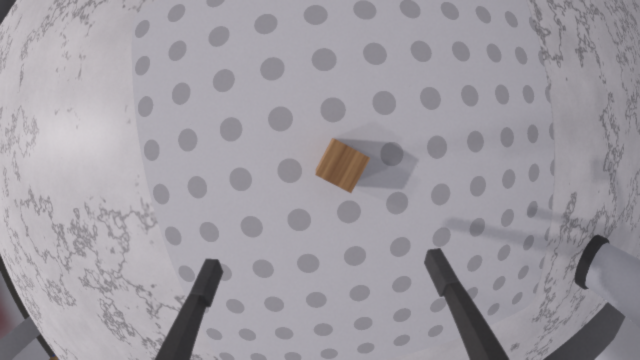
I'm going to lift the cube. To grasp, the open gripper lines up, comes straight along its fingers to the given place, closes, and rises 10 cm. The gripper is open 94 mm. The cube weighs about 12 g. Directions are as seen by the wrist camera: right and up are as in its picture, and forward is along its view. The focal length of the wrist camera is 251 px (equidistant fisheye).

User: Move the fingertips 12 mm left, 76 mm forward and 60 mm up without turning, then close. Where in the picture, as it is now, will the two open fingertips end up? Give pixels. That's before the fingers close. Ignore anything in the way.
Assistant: (243, 152) and (369, 146)

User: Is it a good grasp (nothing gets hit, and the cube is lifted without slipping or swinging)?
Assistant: Yes.

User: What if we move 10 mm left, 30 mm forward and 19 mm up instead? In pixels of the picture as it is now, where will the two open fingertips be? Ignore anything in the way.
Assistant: (222, 215) and (389, 209)

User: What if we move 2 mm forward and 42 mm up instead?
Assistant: (219, 174) and (426, 165)

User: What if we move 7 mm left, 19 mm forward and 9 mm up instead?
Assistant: (222, 238) and (400, 231)
